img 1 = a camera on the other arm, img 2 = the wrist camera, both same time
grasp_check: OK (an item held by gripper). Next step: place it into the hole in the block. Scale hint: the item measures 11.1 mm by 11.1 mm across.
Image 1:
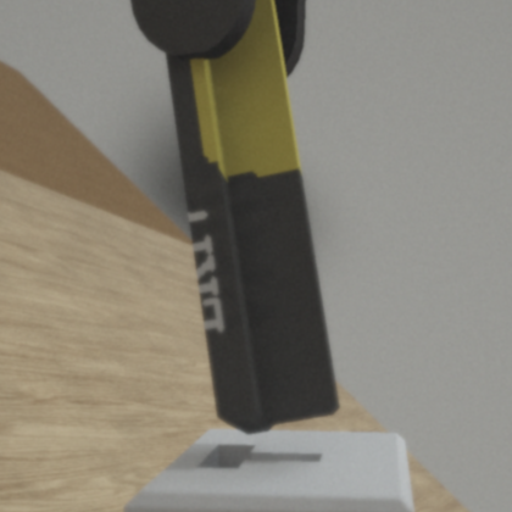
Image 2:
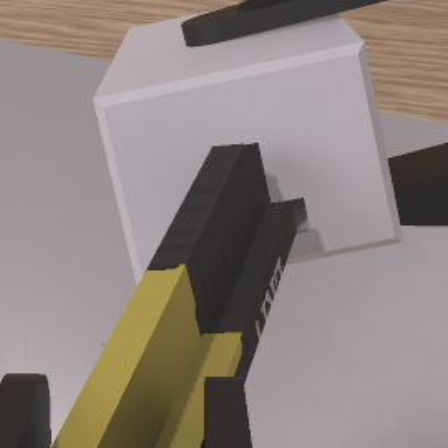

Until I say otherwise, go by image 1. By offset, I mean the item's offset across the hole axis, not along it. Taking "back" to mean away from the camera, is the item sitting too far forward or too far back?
too far back
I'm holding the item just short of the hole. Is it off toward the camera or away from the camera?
It's off away from the camera.
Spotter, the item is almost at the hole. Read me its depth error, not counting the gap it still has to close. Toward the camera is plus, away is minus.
-0.8 mm
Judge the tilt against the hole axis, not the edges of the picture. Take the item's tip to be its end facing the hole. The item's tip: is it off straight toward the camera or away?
Toward, by 18°.
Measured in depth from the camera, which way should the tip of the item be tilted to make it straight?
Away from the camera
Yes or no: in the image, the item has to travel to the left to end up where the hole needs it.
Yes
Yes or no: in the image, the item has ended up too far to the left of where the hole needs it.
No
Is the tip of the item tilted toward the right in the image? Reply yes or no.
yes
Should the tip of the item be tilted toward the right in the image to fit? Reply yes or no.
no
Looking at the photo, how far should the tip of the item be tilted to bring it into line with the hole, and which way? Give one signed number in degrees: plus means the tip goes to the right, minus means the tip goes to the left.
-8°
